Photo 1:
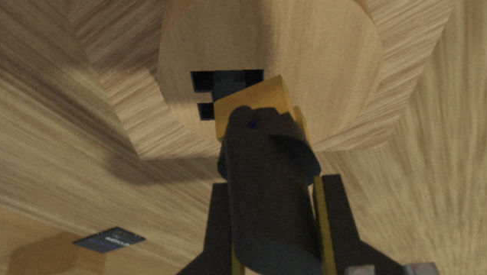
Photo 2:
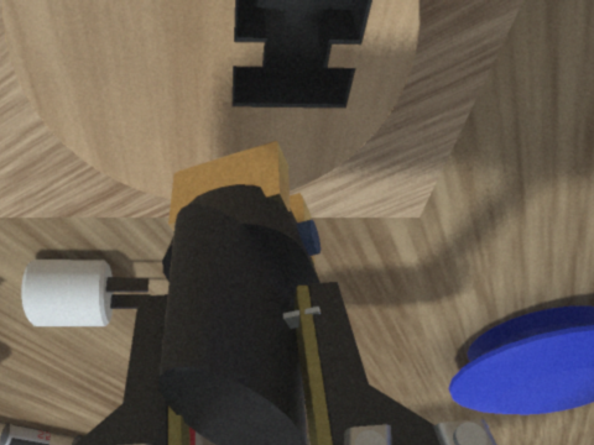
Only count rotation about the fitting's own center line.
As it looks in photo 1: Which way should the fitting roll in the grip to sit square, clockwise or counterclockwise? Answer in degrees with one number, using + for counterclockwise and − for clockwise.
-20.5
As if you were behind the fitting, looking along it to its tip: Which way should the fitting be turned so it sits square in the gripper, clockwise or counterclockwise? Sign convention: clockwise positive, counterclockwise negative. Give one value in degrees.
20.5
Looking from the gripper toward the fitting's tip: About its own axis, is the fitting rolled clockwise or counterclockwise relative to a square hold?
Counterclockwise
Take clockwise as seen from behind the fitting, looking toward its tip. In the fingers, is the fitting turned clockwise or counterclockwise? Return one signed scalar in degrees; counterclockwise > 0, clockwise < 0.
20.5
